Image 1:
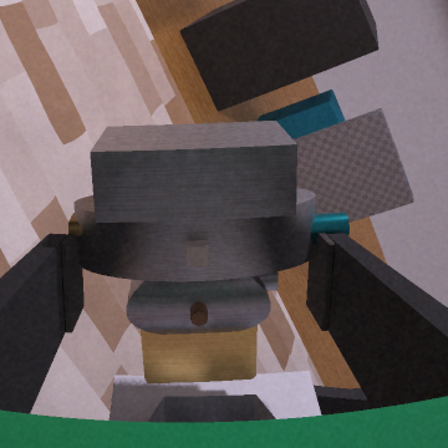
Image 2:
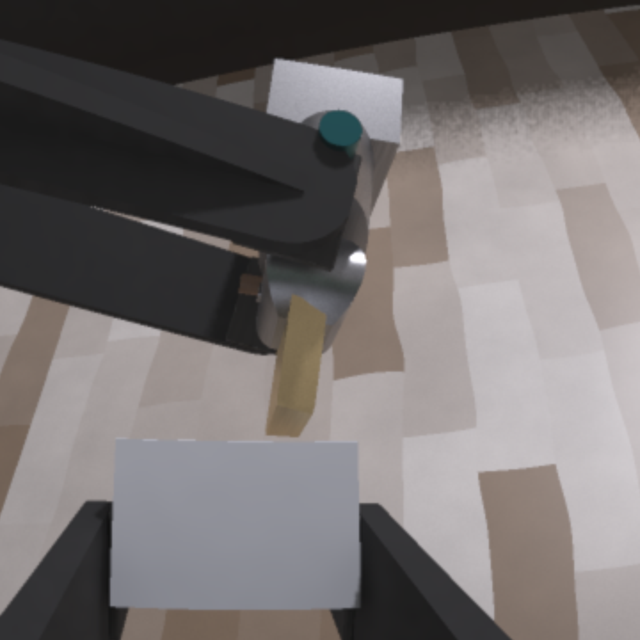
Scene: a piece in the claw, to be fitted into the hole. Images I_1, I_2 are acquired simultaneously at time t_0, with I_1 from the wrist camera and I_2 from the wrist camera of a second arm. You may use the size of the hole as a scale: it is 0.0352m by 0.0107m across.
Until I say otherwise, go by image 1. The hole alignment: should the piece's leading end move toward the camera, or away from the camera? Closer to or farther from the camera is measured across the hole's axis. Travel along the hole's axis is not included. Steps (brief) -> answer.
Image 1: tip at [200, 374], hole at [211, 409]
Image 2: tip at [287, 424], hole at [254, 463]
Let g be the gap along the axis, d the offset away from image 1's camera, and s the offset to the right in image 1
s ≈ -3.4 mm
In image 1 it looks 9.9 mm out along the axis: 0.64 g + 0.77 d + 0.01 s = 9.9
In image 2 it looks 7.5 mm out along the axis: 0.99 g + 0.11 s = 7.5
Solving: g = 8.0 mm, d = 6.3 mm
Final answer: toward

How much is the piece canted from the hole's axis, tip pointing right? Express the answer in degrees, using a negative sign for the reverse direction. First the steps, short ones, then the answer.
Tip at [200, 374]
50 mm back along its center line: [195, 207]
If it were straight, that would be at [204, 221]
The difference has a component of 10.8 px left
At about 4.34 px/mm, that's 10.8 / 4.34 = 2.5 mm
Its rear end leans asin(2.5 / 50) = 3° that way, so its tip points right
Final answer: 3

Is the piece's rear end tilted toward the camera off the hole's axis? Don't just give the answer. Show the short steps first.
If it were straight, the piece would be seen about 43° from end-on
It's seen about 52° from end-on
Its rear end leans 52 - 43 = 9° away from the camera, so its tip points toward the camera
Final answer: no
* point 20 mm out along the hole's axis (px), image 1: [213, 361]
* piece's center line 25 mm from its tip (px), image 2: [304, 303]
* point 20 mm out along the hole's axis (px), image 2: [254, 359]
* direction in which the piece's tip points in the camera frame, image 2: [-0.16, 0.91, -0.39]
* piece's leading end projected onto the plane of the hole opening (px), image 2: [288, 465]
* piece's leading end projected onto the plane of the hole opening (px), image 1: [199, 393]
